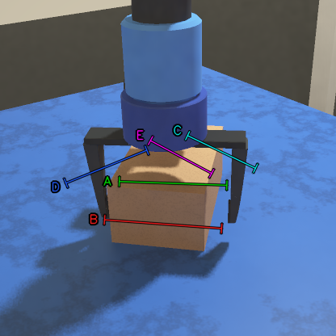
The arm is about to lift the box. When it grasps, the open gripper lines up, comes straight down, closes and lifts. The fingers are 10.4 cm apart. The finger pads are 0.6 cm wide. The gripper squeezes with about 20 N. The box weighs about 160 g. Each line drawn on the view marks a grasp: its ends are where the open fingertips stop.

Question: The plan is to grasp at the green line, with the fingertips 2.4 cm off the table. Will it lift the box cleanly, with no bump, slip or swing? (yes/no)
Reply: yes
